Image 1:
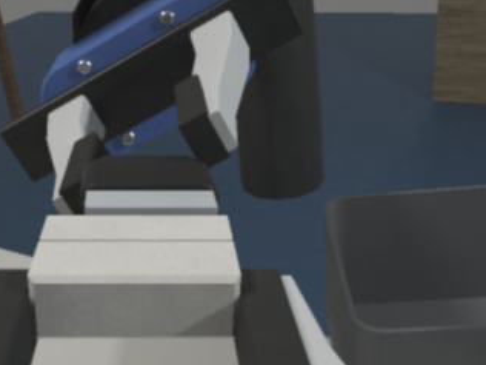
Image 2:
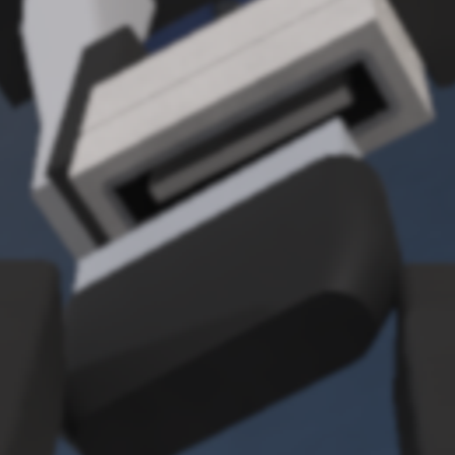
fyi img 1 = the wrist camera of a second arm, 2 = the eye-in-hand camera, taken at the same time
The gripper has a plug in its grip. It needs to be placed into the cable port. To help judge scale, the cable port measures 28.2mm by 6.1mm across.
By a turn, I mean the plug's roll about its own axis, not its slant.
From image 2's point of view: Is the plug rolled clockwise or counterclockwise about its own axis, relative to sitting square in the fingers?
Counterclockwise
